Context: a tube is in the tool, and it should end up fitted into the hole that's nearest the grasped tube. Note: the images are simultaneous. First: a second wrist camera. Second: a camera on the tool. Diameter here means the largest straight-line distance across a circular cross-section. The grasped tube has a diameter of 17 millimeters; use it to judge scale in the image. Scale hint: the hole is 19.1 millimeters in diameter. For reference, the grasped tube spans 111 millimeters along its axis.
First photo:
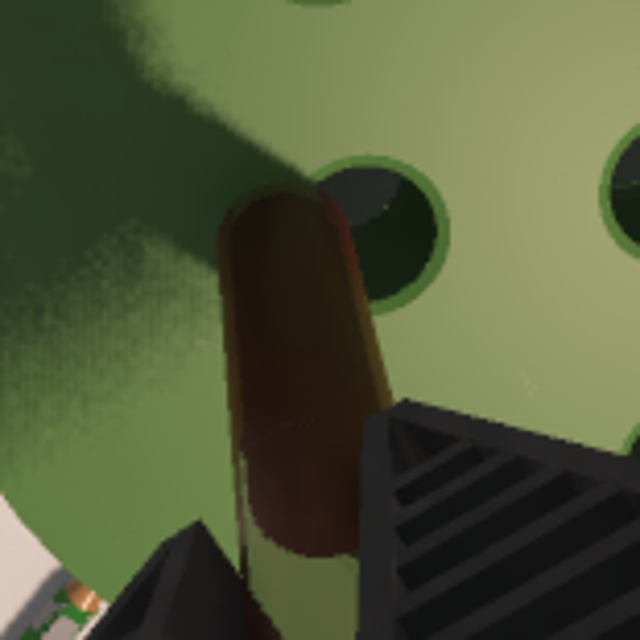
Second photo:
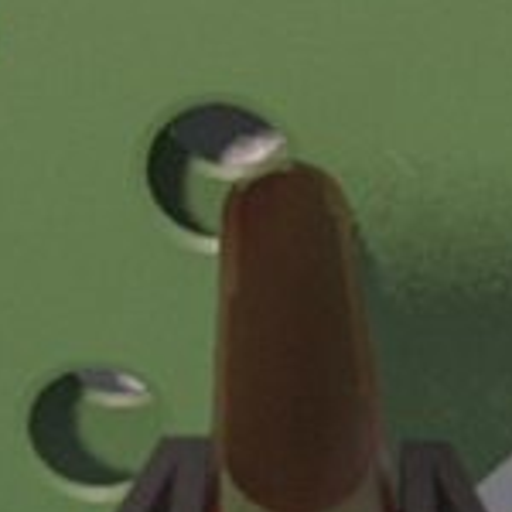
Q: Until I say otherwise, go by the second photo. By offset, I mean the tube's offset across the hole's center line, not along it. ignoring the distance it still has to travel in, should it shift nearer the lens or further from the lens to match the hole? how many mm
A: nearer the lens, 5 mm
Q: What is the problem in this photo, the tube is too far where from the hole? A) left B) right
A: B
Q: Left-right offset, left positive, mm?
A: -9 mm
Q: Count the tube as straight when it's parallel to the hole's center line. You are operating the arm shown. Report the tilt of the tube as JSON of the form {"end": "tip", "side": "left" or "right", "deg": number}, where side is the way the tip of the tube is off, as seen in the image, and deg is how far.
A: {"end": "tip", "side": "left", "deg": 2}
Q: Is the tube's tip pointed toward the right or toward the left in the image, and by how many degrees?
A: Toward the left, 2°
